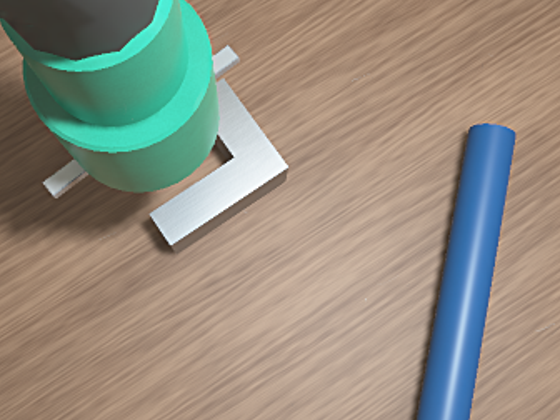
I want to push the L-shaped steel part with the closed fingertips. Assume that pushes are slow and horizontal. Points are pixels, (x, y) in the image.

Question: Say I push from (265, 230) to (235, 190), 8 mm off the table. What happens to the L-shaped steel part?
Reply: It slides along with almost no turn.
